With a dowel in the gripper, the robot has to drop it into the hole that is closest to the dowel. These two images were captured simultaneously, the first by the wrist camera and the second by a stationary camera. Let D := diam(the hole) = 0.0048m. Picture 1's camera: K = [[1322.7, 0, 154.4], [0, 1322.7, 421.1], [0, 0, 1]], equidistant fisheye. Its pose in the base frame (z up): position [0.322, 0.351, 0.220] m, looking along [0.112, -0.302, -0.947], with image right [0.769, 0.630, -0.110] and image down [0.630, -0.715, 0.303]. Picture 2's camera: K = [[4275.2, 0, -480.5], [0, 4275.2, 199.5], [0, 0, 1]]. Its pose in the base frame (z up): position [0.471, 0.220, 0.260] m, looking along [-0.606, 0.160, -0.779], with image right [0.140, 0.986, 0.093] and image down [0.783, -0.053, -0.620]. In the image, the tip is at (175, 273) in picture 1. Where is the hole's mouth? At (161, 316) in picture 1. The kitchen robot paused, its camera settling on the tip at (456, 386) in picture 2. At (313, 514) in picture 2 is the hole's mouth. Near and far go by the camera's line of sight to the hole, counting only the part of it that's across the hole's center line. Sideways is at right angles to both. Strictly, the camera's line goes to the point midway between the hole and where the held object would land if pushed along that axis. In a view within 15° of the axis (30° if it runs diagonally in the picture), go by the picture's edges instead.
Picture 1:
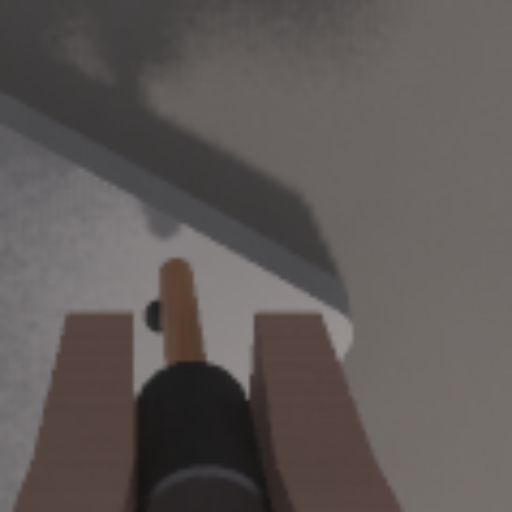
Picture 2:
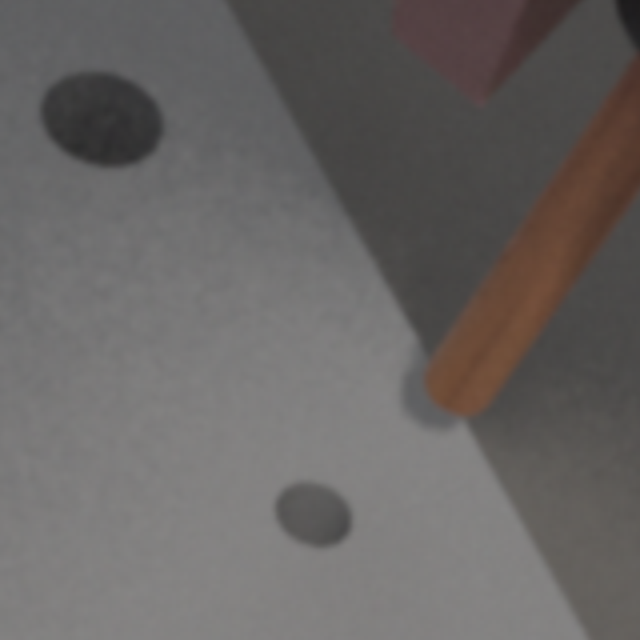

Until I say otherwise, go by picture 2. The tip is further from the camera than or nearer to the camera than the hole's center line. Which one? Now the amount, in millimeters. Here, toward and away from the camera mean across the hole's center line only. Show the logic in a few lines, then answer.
Picture 2: tip at (456, 386), hole at (313, 514)
Picture 1: tip at (175, 273), hole at (161, 316)
Let g be the gap along the axis, d the offset away from picture 2's camera, and s the offset to the right in picture 2
s ≈ 4.8 mm
In picture 2 it looks 10.5 mm out along the axis: 0.61 g + 0.79 d - 0.01 s = 10.5
In picture 1 it looks -5.6 mm out along the axis: 0.25 g - 0.73 d - 0.63 s = -5.6
Solving: g = 8.8 mm, d = 6.5 mm
=> further, 6.5 mm
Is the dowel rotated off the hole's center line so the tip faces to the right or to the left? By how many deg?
left, 5°
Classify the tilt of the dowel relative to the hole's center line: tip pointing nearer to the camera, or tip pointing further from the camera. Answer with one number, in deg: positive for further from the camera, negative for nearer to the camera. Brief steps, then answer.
If it were straight, the dowel would be seen about 40° from end-on
It's seen about 32° from end-on
Its tail end leans 40 - 32 = 8° nearer to the camera, so its tip points further from the camera
=> 8
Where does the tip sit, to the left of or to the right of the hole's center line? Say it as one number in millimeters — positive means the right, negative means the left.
4.8
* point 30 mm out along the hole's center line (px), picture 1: (133, 377)
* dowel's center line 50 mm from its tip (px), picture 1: (194, 440)
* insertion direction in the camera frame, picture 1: [0.11, -0.30, 0.95]
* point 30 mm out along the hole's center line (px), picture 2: (441, 212)
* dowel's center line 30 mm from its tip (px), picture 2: (625, 142)
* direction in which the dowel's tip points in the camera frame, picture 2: [-0.11, 0.48, 0.87]
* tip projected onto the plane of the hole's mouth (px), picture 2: (419, 469)
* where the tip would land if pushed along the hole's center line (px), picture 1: (181, 260)
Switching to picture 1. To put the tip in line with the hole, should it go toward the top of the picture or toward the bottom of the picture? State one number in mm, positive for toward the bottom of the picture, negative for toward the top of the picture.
7.7
